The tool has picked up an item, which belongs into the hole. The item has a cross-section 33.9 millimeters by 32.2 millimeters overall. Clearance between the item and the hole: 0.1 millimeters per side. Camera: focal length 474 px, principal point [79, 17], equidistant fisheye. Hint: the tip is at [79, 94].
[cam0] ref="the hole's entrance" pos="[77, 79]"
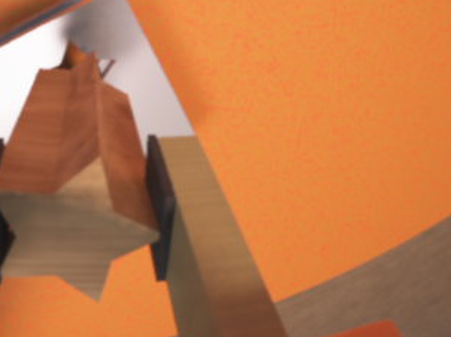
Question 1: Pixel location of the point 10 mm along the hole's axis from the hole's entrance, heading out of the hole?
[77, 89]

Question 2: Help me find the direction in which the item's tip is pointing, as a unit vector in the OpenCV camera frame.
[0.02, -0.14, 0.99]

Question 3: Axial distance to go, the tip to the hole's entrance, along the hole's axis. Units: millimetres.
21.4 mm

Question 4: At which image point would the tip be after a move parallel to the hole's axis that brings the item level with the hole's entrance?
[78, 72]

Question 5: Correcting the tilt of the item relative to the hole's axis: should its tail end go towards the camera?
No

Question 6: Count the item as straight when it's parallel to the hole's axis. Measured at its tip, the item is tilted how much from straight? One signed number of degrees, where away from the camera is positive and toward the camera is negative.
+8°

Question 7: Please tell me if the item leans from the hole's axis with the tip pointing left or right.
Right

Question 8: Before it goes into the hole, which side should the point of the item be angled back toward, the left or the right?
It should be angled back toward the left.

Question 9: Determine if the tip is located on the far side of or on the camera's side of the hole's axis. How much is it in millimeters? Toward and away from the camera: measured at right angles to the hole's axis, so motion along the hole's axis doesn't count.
Camera's side, 3.2 mm

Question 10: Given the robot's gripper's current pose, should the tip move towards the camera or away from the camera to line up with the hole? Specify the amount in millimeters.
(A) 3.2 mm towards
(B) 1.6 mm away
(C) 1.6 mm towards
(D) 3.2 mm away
D

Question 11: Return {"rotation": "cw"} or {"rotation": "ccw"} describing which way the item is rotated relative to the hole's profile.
{"rotation": "cw"}

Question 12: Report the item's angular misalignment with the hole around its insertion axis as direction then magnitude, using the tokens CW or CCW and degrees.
CW 28
